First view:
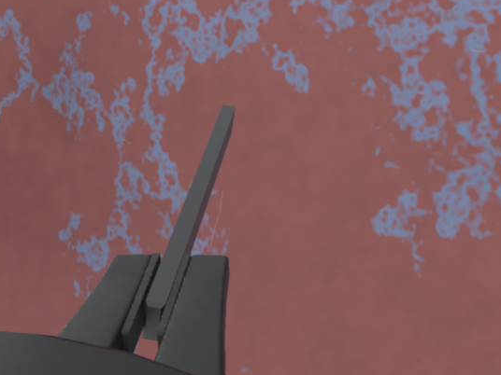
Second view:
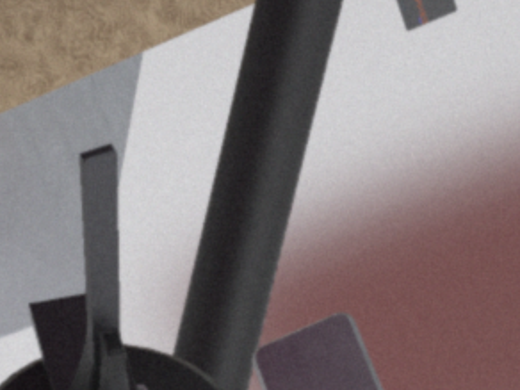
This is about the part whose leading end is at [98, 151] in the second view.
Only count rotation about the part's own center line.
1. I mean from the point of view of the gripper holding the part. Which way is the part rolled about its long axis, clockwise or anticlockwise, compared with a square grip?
Clockwise
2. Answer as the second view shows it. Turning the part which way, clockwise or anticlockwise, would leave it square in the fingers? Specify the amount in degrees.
Clockwise, 11°
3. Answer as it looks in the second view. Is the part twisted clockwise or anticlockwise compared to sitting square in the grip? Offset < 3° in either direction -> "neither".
Anticlockwise
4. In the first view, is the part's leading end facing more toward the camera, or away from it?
Away
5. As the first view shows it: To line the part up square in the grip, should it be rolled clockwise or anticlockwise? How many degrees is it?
Anticlockwise, 11°
